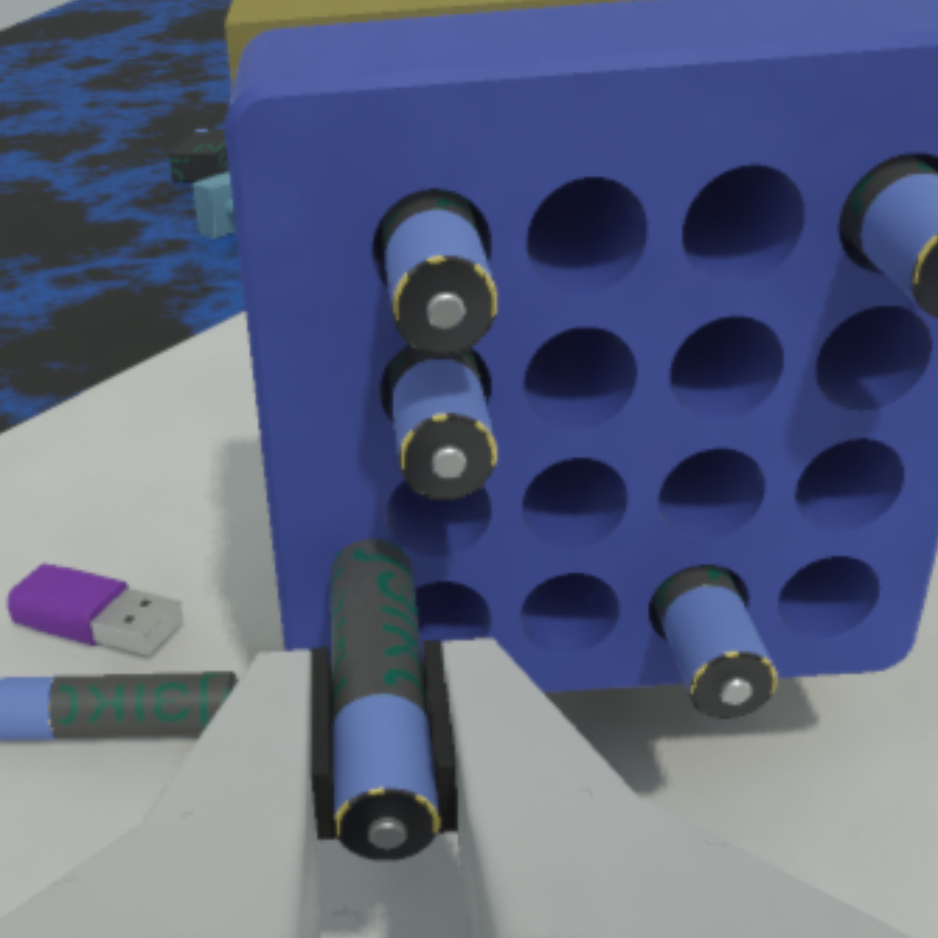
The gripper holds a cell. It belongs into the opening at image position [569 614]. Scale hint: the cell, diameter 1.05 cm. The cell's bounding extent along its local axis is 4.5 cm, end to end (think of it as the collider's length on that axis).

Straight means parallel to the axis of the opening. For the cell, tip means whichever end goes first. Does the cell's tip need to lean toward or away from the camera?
It needs to lean away from the camera.
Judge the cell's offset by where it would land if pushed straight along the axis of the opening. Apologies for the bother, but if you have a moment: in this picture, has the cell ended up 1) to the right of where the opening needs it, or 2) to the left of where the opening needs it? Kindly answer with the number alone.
2
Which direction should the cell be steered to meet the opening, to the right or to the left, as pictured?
It should be steered to the right.
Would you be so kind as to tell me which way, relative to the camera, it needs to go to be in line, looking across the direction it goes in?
Away from the camera
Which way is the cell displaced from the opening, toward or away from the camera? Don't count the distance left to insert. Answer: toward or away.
toward
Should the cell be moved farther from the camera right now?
Yes
